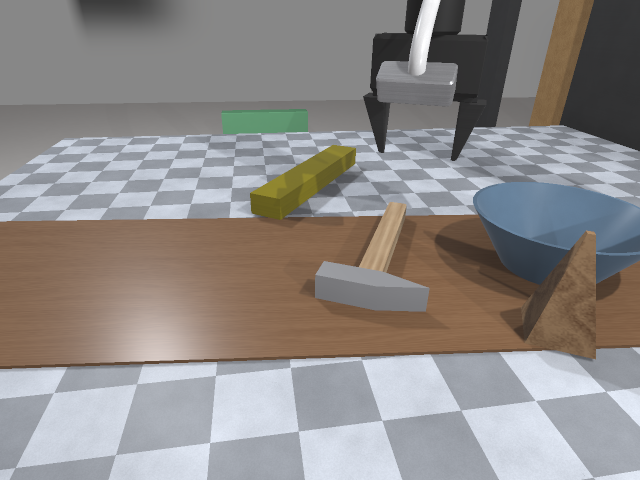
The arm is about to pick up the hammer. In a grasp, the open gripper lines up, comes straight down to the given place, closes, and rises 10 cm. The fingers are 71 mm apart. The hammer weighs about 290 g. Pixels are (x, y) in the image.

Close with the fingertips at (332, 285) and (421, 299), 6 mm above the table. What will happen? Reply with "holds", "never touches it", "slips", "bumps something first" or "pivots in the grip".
bumps something first
